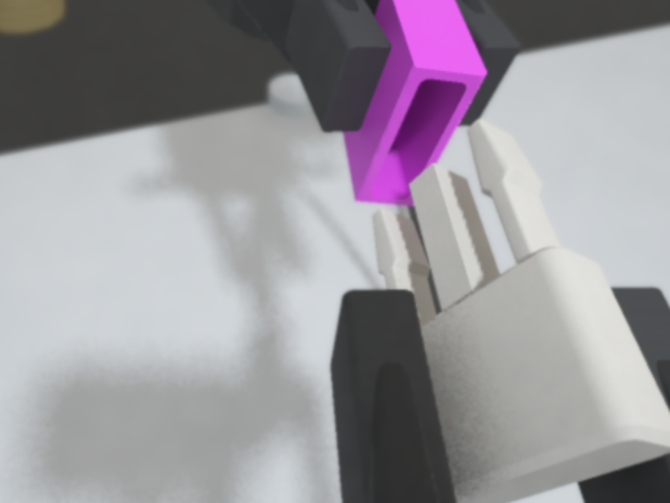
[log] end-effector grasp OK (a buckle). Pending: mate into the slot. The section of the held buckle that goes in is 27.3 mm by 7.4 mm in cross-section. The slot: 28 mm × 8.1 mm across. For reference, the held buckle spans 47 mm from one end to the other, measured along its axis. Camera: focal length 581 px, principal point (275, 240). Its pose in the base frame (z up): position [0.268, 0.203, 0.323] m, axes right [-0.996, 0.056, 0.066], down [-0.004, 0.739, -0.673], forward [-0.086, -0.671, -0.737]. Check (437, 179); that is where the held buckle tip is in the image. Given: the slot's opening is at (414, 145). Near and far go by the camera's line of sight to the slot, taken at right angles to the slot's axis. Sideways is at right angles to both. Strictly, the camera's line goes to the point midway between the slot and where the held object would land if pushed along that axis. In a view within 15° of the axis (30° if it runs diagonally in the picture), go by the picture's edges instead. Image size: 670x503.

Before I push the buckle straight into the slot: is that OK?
No. Roll the buckle 21° counterclockwise, as seen from its back end. Shift the buckle 2 mm left and 3 mm away from the camera. Then push it straight in.
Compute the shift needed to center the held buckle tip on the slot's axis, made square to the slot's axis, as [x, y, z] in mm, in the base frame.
[0.4, -0.3, -3.8]
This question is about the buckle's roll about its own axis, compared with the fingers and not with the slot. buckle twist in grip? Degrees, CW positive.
+31°
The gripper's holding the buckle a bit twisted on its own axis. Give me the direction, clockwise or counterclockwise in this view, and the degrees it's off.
Clockwise, 31°
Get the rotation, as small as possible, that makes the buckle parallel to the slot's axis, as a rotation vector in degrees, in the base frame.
[0, 0, 0]
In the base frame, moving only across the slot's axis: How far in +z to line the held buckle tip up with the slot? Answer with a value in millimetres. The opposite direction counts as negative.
-4
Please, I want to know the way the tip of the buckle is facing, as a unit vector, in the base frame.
[0.00, -1.00, 0.08]
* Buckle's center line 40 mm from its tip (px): (512, 426)
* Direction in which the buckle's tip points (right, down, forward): [-0.05, -0.79, 0.61]
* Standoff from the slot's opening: 12 mm
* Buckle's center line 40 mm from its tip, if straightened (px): (512, 426)
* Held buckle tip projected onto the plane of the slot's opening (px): (422, 129)
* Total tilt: 0°
